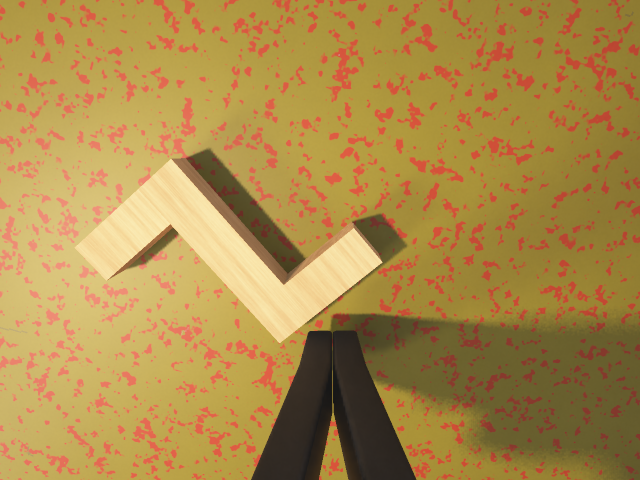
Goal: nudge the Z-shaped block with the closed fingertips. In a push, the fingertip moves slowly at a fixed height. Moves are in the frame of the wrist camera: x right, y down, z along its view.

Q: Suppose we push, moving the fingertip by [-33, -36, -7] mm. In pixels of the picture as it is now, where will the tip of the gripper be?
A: [237, 258]

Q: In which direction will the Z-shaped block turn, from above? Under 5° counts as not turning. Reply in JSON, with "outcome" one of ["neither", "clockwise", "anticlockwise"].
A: {"outcome": "neither"}
